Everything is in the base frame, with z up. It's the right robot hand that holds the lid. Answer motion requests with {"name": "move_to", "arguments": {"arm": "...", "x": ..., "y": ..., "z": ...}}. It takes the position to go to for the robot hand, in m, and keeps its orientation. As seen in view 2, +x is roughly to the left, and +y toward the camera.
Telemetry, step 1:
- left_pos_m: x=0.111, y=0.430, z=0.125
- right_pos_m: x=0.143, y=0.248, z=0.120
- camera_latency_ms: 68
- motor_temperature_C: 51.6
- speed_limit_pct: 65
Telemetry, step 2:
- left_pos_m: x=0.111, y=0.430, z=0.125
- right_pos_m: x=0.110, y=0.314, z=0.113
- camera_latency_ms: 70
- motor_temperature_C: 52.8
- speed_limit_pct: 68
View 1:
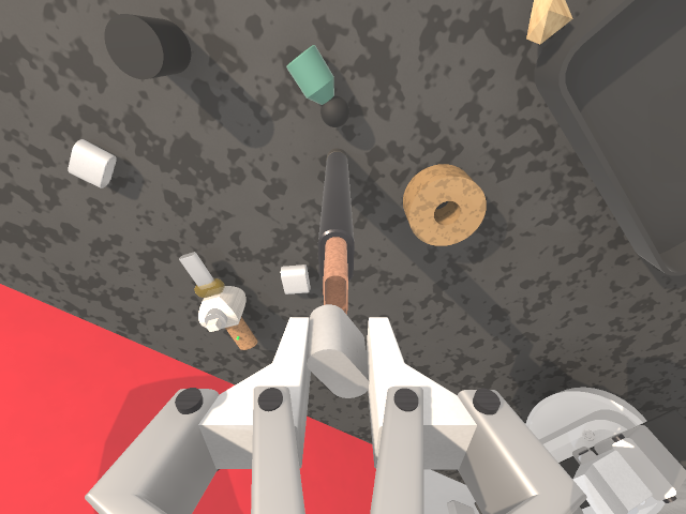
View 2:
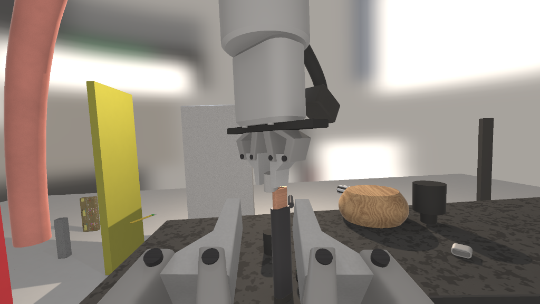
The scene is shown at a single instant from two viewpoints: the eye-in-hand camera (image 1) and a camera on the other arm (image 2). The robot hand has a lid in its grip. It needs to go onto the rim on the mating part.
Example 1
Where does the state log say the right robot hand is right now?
x=0.110, y=0.314, z=0.113
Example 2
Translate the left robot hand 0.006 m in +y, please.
{"name": "move_to", "arguments": {"arm": "left", "x": 0.111, "y": 0.436, "z": 0.125}}
